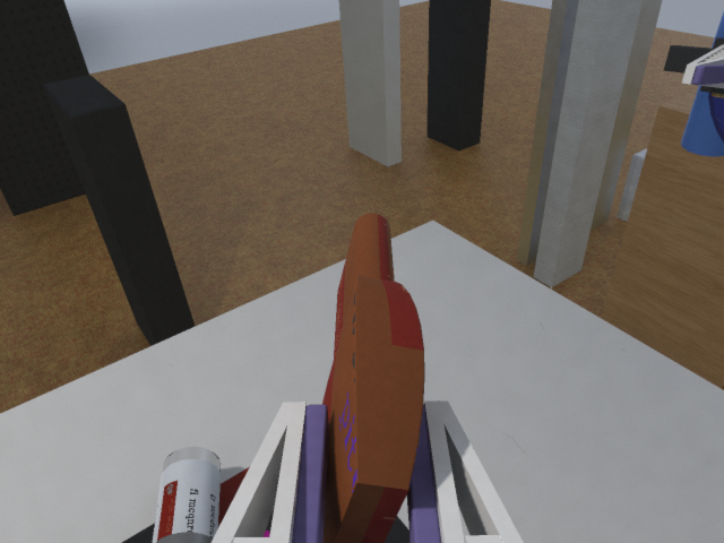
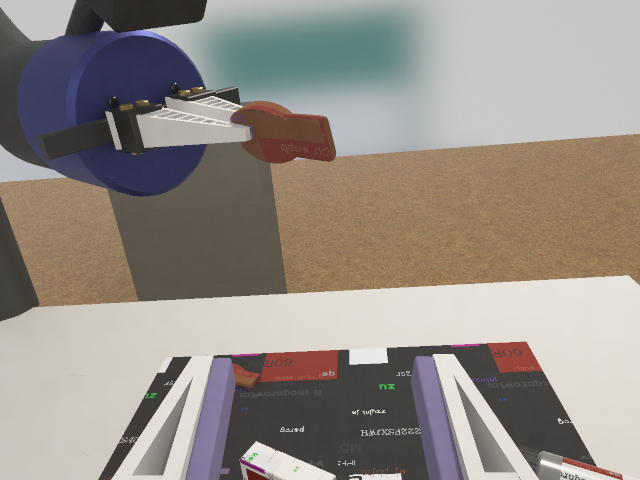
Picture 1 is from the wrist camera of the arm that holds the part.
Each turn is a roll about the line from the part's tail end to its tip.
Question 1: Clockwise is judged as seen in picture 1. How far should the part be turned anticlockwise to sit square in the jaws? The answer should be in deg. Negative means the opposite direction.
14
